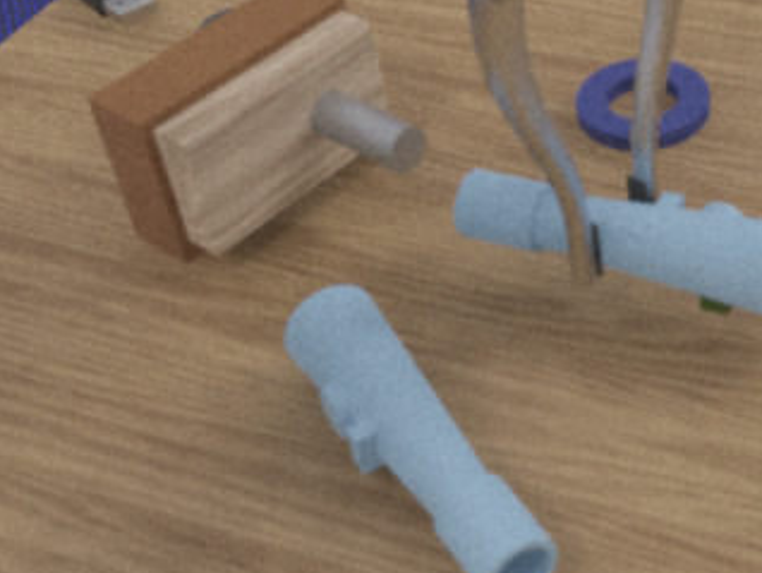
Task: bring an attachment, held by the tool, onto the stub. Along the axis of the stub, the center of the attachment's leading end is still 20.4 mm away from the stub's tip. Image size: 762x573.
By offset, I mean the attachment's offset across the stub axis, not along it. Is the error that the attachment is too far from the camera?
Yes

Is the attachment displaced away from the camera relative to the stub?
Yes

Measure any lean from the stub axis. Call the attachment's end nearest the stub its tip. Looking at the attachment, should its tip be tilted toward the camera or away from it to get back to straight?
away

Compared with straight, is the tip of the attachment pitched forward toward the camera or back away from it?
The tip is pitched forward toward the camera.

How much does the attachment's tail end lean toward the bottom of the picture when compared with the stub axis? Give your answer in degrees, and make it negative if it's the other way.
-12.3
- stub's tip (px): (408, 150)
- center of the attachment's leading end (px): (470, 202)
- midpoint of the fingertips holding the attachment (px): (617, 251)
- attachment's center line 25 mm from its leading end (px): (567, 223)
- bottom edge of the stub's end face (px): (397, 172)
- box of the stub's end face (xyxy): [389, 126, 426, 173]
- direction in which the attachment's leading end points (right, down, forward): [-0.92, -0.19, 0.34]
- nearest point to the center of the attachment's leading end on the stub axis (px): (470, 180)
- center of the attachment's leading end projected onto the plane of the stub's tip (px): (408, 172)
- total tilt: 15.3°
